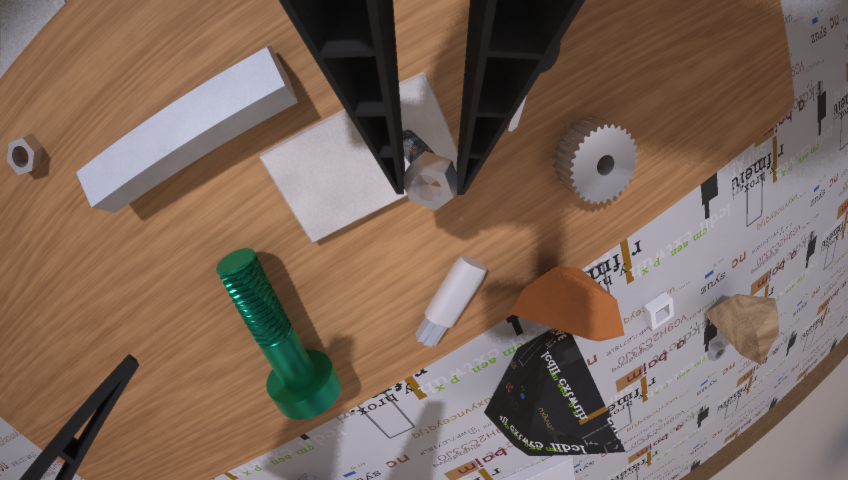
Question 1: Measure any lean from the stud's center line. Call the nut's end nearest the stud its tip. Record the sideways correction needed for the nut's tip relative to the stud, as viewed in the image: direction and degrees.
Left, 32°
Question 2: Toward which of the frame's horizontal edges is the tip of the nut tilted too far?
Toward the top edge
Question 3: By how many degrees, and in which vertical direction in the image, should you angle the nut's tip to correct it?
15° down
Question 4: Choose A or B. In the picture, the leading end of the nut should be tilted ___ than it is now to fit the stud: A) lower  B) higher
A
